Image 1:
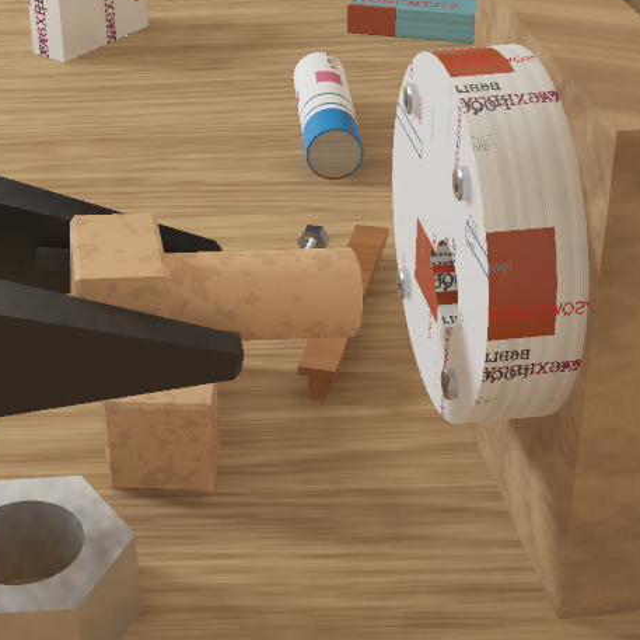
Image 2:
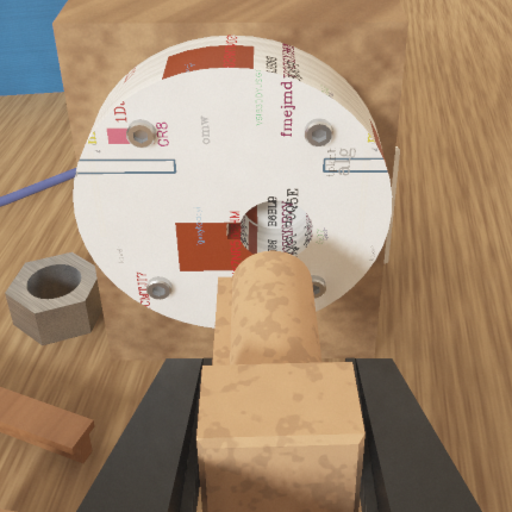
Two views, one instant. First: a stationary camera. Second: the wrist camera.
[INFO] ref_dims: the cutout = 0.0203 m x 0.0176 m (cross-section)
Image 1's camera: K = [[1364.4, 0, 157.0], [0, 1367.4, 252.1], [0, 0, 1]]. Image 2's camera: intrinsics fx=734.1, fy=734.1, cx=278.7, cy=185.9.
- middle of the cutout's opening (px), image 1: (445, 285)
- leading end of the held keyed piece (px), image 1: (352, 292)
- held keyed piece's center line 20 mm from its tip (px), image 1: (250, 295)
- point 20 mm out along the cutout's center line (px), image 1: (343, 294)
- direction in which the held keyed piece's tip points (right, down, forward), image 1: [1.00, -0.03, 0.09]
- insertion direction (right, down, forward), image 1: [1.00, -0.09, 0.04]
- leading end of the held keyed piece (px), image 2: (271, 282)
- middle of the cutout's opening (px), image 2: (276, 231)
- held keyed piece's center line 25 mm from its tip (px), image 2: (275, 363)
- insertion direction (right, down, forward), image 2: [-0.01, -0.55, 0.84]
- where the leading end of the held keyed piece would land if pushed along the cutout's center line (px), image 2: (271, 232)
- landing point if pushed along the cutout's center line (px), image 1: (444, 284)
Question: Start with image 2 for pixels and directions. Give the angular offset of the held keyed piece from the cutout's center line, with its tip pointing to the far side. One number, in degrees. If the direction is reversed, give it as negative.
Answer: +4.3
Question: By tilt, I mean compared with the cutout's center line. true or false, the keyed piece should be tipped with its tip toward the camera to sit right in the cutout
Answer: true
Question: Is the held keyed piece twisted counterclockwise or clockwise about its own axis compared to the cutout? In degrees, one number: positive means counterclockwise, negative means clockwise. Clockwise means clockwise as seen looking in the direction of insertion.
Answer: 0.0
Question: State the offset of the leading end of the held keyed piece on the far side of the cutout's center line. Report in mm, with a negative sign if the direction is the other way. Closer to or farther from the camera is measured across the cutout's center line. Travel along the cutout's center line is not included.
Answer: +0.4
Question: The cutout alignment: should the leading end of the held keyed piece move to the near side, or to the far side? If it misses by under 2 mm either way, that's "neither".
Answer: neither
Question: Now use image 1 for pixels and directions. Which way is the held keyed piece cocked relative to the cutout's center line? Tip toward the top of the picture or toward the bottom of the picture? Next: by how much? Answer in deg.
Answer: 3.0 deg down
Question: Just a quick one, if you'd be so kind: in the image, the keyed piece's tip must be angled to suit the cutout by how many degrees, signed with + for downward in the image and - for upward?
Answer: -3.0°
